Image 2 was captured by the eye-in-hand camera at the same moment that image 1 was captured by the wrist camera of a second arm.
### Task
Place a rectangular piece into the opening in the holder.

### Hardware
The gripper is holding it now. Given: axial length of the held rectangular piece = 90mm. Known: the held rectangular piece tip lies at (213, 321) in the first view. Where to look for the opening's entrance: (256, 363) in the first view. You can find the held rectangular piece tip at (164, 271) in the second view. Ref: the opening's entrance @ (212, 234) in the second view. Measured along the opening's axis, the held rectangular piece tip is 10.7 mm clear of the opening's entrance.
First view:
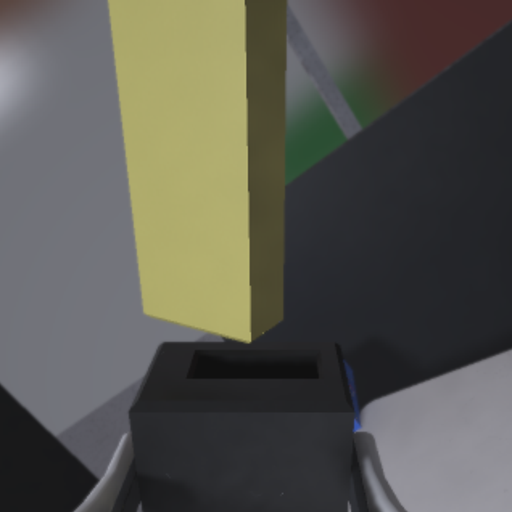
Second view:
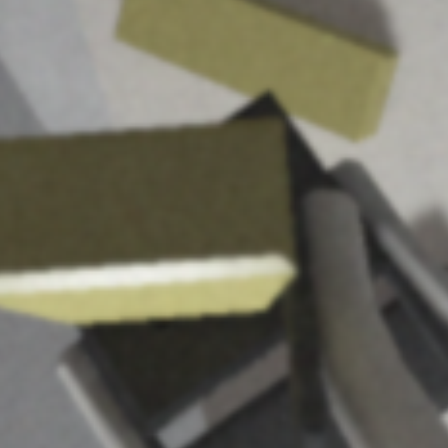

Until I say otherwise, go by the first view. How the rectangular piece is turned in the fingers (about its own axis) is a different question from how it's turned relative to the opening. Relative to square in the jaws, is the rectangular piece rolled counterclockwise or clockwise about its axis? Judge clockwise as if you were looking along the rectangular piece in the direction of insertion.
counterclockwise
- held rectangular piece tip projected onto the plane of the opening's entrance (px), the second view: (169, 277)
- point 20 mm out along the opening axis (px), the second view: (207, 218)
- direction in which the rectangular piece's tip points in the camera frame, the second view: [0.01, 0.23, 0.97]
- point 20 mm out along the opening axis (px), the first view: (254, 276)
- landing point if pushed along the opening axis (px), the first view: (215, 366)
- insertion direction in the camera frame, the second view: [0.04, 0.25, 0.97]
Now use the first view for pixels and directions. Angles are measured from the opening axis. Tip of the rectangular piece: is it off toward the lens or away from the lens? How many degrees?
Away from the lens, 2.1°
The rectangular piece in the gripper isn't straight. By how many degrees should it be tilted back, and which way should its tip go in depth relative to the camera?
2.1°, tip toward the camera
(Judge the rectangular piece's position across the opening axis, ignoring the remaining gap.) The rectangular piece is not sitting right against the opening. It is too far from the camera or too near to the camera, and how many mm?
Too near to the camera, by 0.9 mm.
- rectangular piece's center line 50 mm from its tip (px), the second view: (145, 243)
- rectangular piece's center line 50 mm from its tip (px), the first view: (199, 51)
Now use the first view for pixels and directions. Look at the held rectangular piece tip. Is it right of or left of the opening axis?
left
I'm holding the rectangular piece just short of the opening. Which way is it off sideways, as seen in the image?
Left.
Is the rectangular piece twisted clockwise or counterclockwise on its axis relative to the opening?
clockwise
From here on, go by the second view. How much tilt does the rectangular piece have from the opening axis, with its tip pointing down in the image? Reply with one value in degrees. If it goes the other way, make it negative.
-1.4
